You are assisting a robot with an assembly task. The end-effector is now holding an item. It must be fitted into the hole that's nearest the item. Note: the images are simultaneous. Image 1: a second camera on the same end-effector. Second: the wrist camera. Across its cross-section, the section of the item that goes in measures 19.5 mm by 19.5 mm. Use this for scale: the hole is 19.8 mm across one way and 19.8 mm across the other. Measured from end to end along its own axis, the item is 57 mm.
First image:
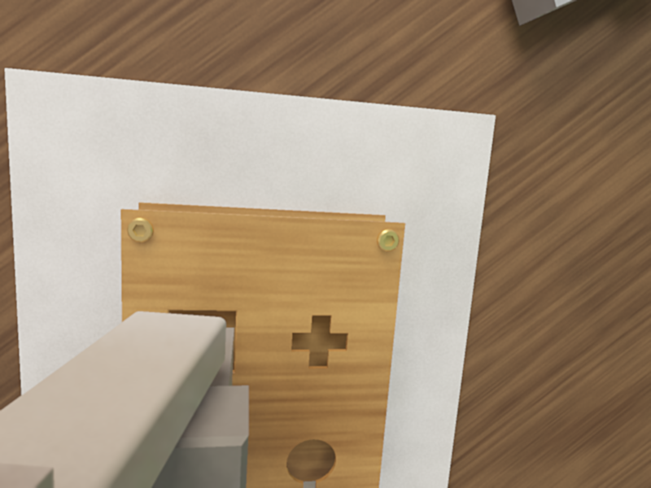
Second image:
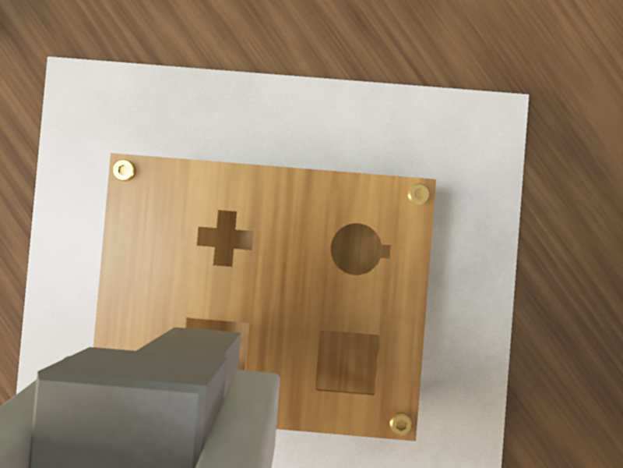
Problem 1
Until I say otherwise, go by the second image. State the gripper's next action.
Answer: It's lined up and straight, so push it straight in.
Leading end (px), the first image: (197, 361)
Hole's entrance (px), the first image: (202, 342)
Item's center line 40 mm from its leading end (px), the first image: (172, 452)
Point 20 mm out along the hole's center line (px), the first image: (194, 372)
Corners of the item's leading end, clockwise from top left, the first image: (160, 327), (234, 327), (231, 393), (159, 394)
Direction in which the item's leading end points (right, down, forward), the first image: [-0.16, -0.18, 0.97]
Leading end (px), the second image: (204, 363)
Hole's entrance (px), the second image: (215, 351)
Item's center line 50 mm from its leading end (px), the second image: (130, 445)
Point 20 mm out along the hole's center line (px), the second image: (198, 370)
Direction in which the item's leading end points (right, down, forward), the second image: [0.01, 0.02, 1.00]
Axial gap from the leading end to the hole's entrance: 13.3 mm
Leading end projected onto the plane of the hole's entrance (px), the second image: (215, 351)
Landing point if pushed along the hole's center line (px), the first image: (201, 342)
